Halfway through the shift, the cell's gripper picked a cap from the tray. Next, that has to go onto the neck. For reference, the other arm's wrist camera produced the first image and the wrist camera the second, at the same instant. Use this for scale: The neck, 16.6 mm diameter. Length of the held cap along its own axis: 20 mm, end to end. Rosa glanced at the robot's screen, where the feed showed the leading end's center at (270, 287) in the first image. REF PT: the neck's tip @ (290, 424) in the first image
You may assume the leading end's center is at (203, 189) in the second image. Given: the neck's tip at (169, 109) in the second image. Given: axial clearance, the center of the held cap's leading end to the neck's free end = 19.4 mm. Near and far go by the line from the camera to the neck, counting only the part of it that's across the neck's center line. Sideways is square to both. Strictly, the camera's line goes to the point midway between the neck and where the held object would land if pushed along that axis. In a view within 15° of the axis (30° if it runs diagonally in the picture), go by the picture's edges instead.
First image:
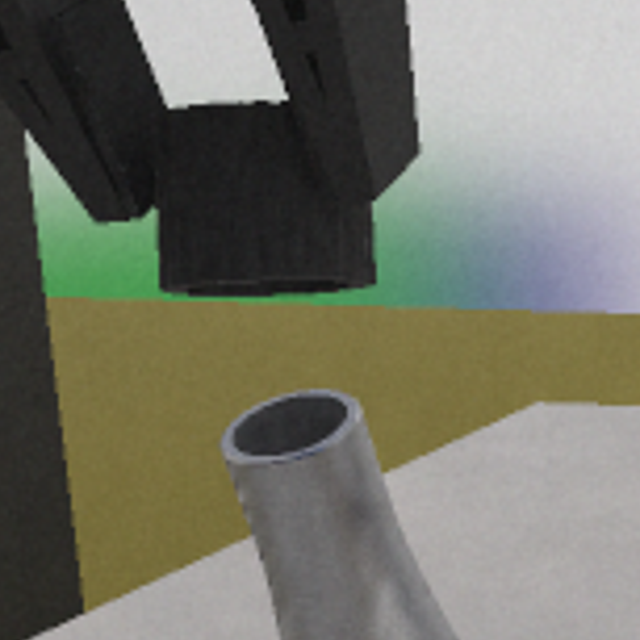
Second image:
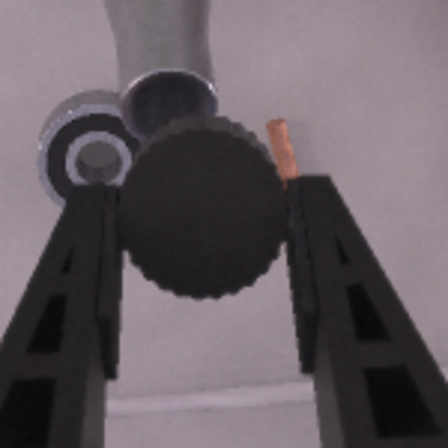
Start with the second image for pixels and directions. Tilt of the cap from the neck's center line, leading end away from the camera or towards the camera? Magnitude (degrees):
away, 33 degrees

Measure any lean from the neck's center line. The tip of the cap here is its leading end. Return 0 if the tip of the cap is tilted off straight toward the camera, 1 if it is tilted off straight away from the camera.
1

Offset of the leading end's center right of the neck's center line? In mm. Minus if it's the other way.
+4

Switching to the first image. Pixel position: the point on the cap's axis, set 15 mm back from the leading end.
(263, 158)

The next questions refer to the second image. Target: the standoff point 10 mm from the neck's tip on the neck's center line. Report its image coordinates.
(173, 148)

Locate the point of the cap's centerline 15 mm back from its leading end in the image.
(202, 207)

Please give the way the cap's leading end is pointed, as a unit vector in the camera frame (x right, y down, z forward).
[0.03, -0.05, 1.00]

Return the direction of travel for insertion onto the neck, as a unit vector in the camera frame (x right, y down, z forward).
[-0.07, -0.58, 0.81]

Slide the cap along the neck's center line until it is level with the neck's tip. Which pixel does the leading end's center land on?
(192, 111)

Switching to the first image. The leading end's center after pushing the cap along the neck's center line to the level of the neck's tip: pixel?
(317, 428)

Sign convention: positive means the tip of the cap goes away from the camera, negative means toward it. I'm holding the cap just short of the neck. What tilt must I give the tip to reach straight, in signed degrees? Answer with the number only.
30

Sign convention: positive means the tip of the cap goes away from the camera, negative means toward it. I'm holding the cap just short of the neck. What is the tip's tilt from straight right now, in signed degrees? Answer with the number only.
-30
